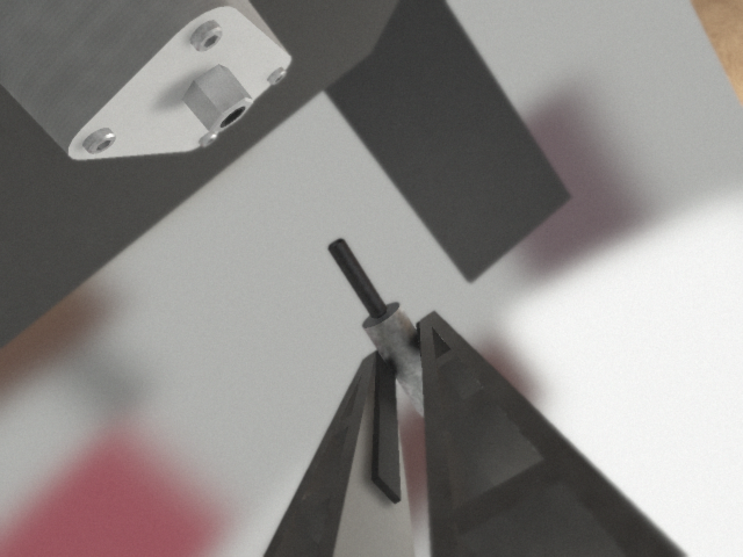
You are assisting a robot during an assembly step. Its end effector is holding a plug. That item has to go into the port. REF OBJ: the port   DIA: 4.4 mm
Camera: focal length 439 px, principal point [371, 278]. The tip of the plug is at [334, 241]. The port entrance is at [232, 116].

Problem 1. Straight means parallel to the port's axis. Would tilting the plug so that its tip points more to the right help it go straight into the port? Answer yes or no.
no

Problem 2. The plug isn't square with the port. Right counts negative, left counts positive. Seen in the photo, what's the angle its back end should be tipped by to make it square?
-7°

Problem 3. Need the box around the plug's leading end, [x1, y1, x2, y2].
[328, 237, 340, 245]

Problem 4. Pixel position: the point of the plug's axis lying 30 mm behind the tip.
[409, 360]

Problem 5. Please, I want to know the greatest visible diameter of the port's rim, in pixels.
24 px

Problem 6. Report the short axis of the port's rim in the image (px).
6 px

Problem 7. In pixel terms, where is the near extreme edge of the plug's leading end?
[334, 242]

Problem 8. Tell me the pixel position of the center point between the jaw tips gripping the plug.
[405, 344]

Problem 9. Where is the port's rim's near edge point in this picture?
[231, 114]

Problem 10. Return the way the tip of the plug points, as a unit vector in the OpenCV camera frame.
[-0.52, -0.83, -0.22]

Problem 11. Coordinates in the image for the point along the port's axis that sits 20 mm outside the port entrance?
[303, 202]

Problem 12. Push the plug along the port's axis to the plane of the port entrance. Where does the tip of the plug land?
[231, 116]

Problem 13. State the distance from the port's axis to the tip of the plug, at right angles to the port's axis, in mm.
0.9 mm
